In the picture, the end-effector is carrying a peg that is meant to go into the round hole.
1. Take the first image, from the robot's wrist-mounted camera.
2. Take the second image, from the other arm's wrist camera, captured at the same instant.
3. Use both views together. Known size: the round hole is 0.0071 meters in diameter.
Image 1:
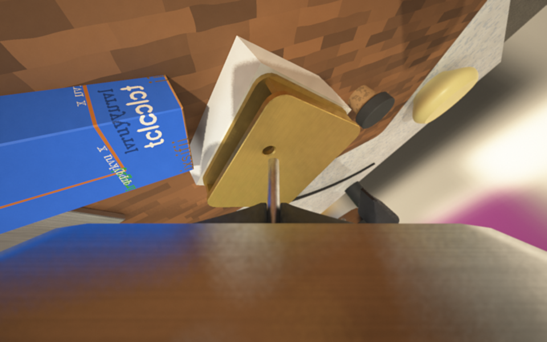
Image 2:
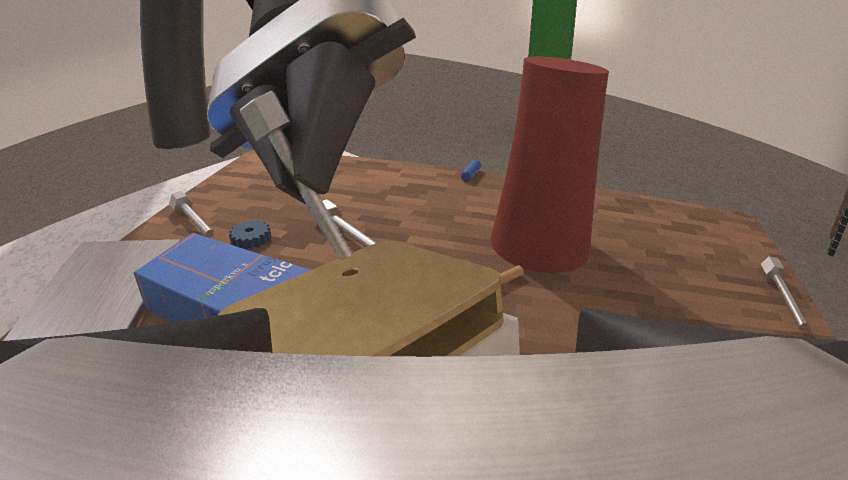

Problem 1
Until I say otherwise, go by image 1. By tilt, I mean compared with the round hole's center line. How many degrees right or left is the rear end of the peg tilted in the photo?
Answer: 20° left.
